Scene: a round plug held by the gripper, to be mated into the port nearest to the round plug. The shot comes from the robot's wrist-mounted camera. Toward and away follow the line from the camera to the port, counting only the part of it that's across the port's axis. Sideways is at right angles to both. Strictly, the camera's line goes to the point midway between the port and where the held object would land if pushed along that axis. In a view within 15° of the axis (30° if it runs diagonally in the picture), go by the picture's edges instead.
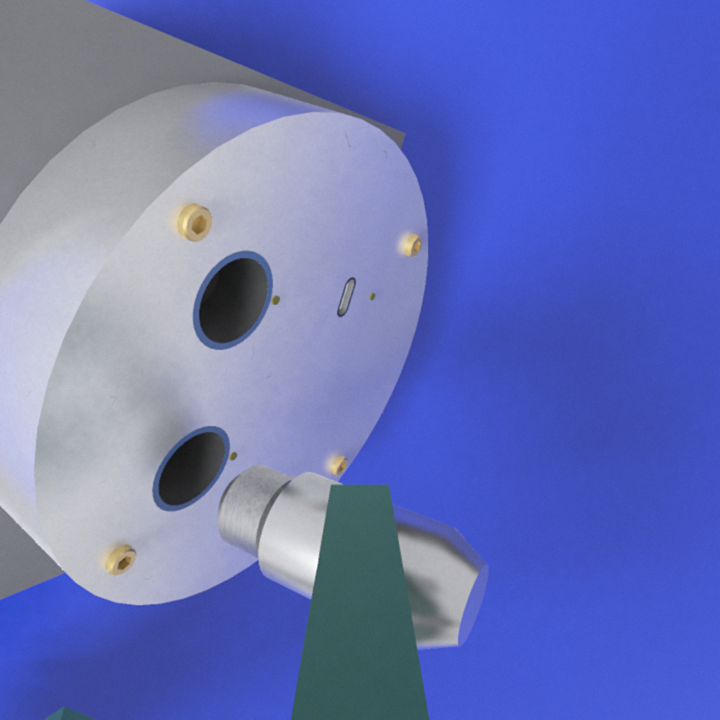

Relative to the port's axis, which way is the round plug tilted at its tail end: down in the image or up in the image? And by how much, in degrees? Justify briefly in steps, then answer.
Tip at [237, 500]
50 mm back along its center line: [467, 601]
If it were straight, that would be at [444, 656]
The difference has a component of 57.1 px up in the image
At about 6.18 px/mm, that's 57.1 / 6.18 = 9.2 mm
Its tail end leans asin(9.2 / 50) = 11° that way, so its tip points down in the image
Answer: 11° up
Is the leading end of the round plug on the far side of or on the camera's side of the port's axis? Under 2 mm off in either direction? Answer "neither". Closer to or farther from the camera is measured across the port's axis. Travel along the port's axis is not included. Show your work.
Tip at [237, 500], port at [193, 468]
Gap along the axis ≈ 10.8 mm
Pushed straight in, it lands at [202, 473]
Its miss has a component of 10.2 px away from the camera
Scale that way ≈ 2.7 px/mm
Offset = 10.2 / 2.7 = 3.8 mm
Answer: Far side
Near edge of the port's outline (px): [172, 453]
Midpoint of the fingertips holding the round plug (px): [359, 533]
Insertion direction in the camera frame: [-0.78, -0.42, 0.46]
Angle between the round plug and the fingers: 61°
